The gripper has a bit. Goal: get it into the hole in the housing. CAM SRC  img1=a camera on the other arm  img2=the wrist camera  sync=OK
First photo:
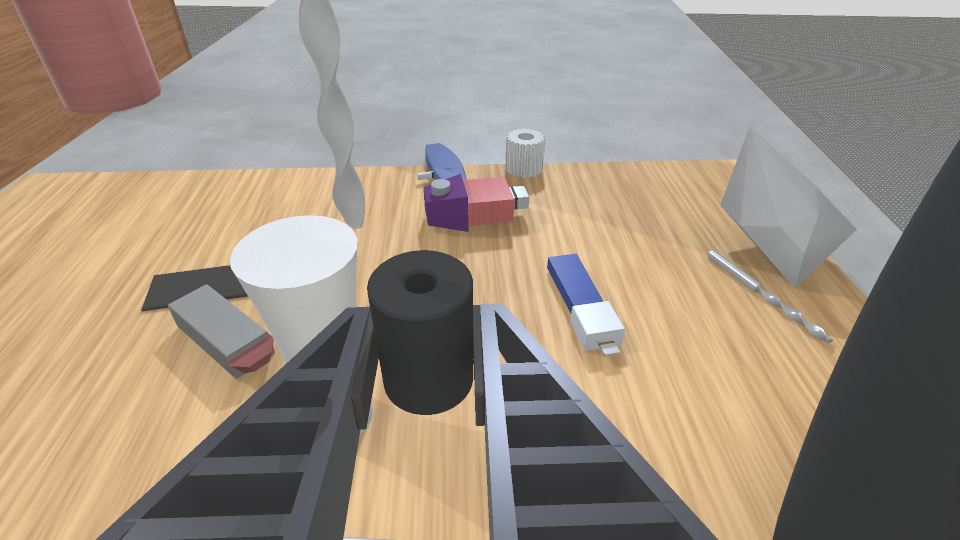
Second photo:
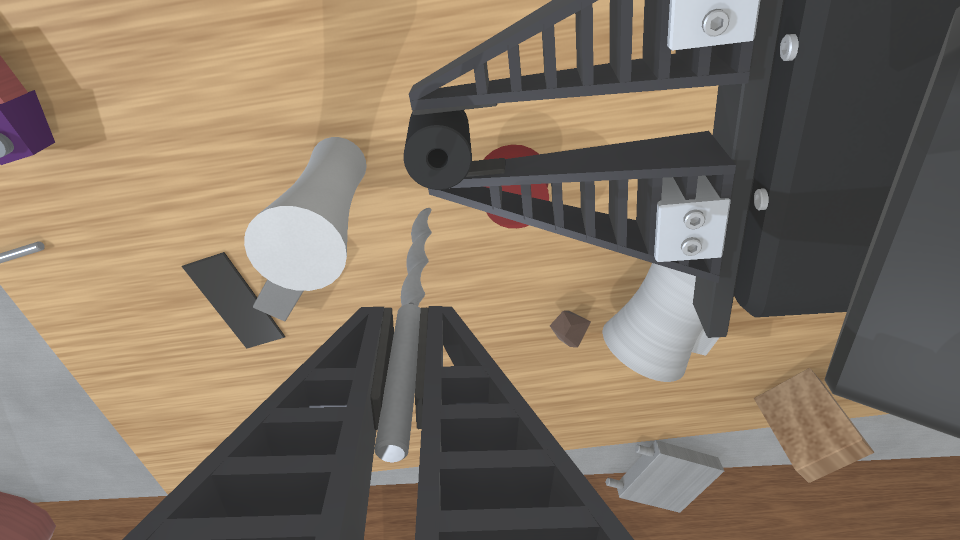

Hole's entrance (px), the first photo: (420, 281)
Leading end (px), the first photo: (353, 221)
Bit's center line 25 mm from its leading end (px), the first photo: (322, 49)
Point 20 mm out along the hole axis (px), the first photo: (410, 165)
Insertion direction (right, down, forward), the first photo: [-0.01, 0.76, 0.65]
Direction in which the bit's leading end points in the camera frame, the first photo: [0.00, 0.78, 0.62]
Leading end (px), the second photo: (424, 214)
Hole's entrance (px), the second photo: (437, 159)
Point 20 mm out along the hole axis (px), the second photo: (436, 196)
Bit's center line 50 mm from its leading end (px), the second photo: (403, 365)
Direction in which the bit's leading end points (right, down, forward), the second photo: [-0.02, -0.56, 0.83]
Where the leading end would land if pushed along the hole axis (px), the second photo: (425, 199)
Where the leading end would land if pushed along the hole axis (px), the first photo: (360, 262)
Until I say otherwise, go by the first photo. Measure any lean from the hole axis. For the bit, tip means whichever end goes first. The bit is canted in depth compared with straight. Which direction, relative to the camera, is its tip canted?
Toward the camera
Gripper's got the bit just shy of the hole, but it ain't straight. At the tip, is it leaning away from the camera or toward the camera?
Toward
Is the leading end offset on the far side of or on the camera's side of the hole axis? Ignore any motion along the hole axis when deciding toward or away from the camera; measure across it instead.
Far side
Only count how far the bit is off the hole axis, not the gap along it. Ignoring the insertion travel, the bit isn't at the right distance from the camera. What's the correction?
Bring it closer to the camera.
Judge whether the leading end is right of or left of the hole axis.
Left
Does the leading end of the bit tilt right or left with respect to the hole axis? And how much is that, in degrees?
0 degrees
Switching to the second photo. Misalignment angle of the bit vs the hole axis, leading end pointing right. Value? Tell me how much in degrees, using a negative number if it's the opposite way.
2
